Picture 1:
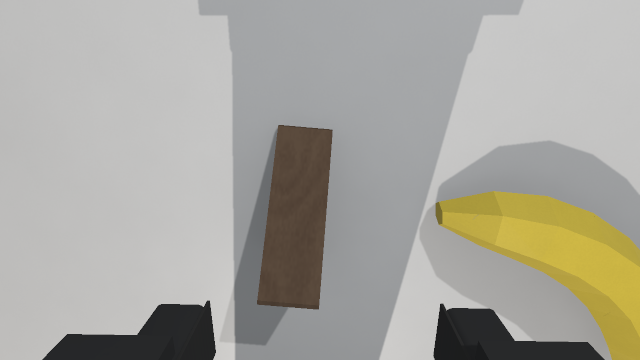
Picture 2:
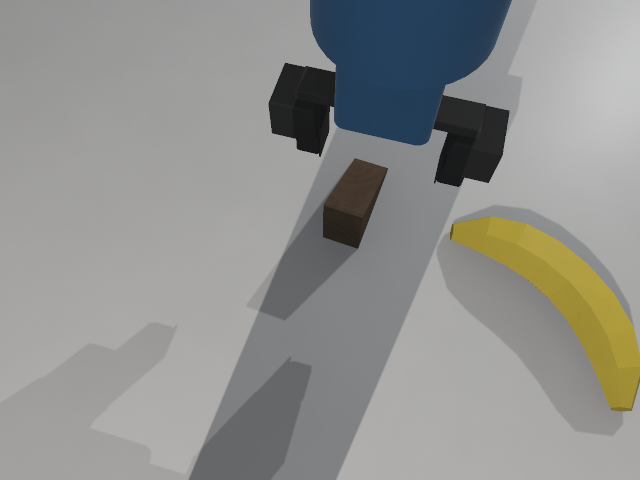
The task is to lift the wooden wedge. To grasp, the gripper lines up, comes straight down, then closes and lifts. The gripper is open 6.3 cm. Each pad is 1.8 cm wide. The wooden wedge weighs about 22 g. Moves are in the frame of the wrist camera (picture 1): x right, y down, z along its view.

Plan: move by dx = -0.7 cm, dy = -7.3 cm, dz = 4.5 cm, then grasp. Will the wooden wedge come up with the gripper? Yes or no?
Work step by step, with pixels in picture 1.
Open fingertips: (232, 106) and (382, 107)
Their height above the table: 1.1 cm
Way in: clear.
Between the pads: nothing. They close 1.2 cm to the side of it.
Answer: No
